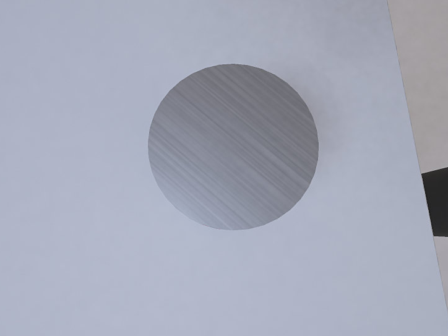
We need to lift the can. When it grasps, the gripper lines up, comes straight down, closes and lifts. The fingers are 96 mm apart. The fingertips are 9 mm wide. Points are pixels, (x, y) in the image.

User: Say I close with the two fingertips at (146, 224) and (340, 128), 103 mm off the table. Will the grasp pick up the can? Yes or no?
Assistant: Yes
